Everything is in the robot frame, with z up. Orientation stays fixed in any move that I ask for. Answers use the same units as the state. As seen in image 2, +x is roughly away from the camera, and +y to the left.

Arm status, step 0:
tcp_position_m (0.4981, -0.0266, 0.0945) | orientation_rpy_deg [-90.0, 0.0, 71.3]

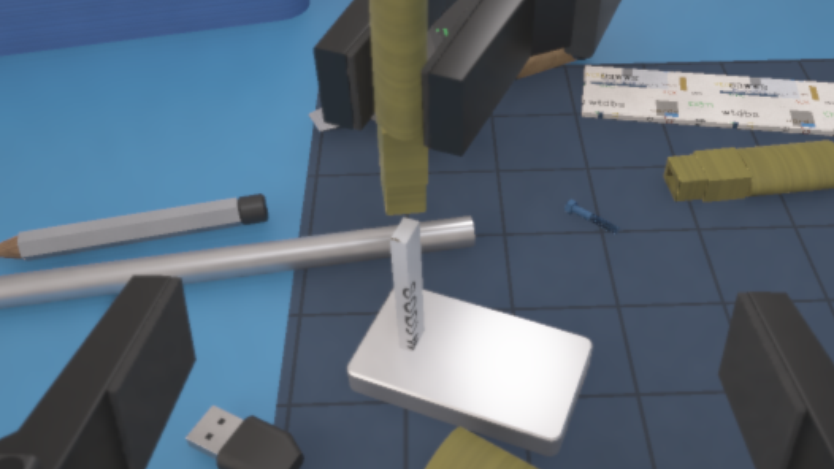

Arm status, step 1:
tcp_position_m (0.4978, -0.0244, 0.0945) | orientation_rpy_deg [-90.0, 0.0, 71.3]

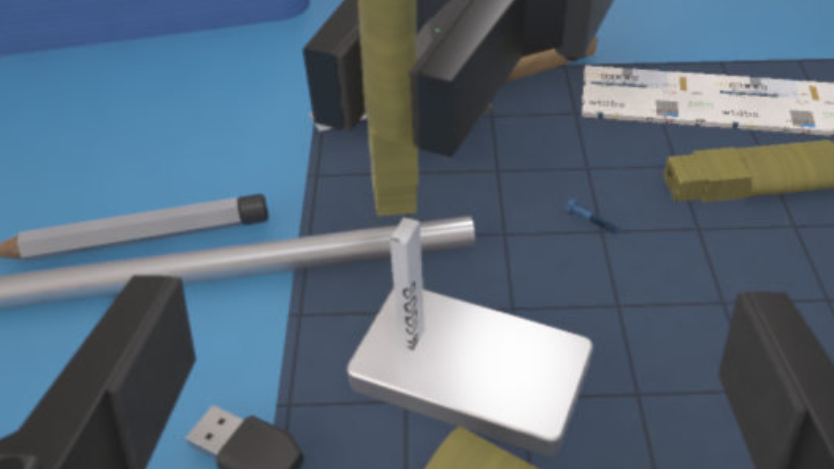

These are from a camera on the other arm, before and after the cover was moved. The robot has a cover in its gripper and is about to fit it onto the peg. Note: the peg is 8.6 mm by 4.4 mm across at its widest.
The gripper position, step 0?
(0.4981, -0.0266, 0.0945)
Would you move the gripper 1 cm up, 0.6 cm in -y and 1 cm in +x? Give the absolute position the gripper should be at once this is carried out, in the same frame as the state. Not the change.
(0.5078, -0.0304, 0.1045)
